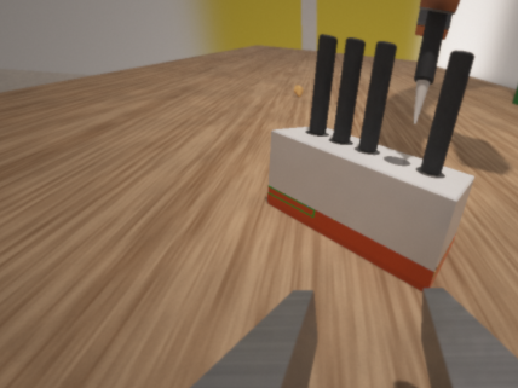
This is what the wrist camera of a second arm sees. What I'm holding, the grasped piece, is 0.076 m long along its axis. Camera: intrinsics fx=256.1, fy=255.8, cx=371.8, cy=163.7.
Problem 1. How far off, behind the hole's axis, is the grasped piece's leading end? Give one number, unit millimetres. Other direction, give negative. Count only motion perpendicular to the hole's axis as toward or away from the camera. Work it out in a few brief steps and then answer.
Leading end at (414, 123), hole at (396, 160)
Gap along the axis ≈ 19.9 mm
Pushed straight in, it lands at (405, 161)
Its miss has a component of 1.8 px away from the viewer
Scale that way ≈ 0.54 px/mm
Offset = 1.8 / 0.54 = 3.3 mm
Final answer: 3.3
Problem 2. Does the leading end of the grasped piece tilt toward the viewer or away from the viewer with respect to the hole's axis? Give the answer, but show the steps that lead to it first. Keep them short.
If it were straight, the grasped piece would be seen about 82° from end-on
It's seen about 104° from end-on
Its rear end leans 104 - 82 = 22° away from the viewer, so its leading end points toward the viewer
Final answer: toward
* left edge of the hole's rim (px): (383, 157)
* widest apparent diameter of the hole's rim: 28 px
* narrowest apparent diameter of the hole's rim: 8 px
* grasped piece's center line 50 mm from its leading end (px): (434, 28)
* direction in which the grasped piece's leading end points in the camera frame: [-0.21, 0.98, -0.05]
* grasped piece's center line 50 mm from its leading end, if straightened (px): (441, 11)
